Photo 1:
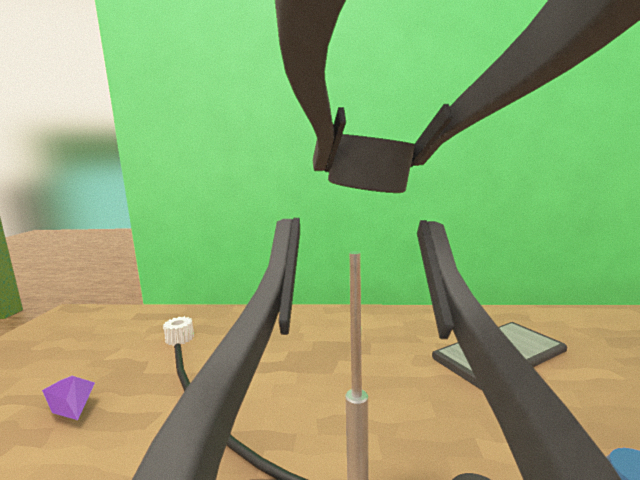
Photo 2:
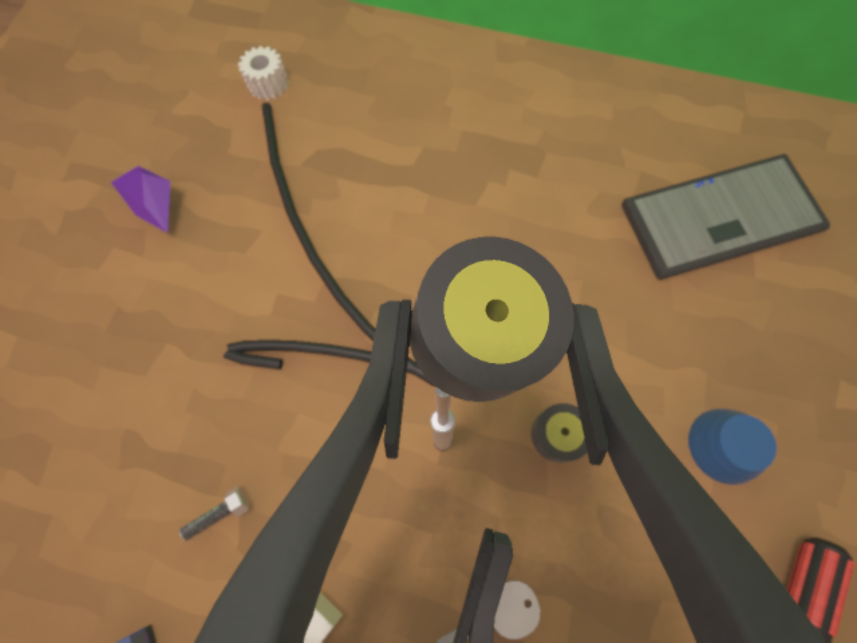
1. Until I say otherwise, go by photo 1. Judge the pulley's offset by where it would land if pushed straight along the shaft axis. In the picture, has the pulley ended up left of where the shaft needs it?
No

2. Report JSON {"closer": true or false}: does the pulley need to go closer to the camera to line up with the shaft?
{"closer": true}

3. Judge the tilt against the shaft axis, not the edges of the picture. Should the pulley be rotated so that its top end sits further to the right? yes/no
no
